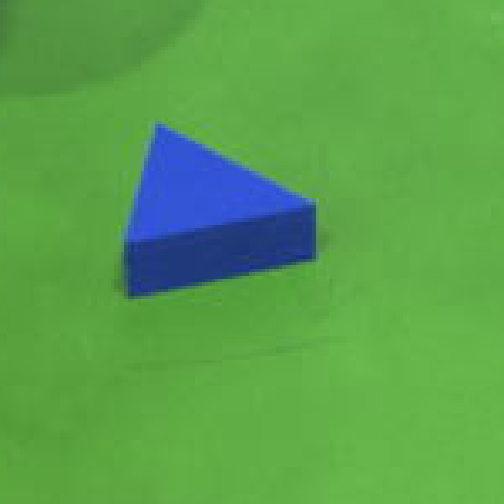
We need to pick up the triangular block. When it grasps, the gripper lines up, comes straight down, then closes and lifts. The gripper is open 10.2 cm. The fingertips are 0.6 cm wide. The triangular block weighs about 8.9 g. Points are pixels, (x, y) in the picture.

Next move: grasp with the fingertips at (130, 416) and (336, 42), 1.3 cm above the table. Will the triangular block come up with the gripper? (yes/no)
yes
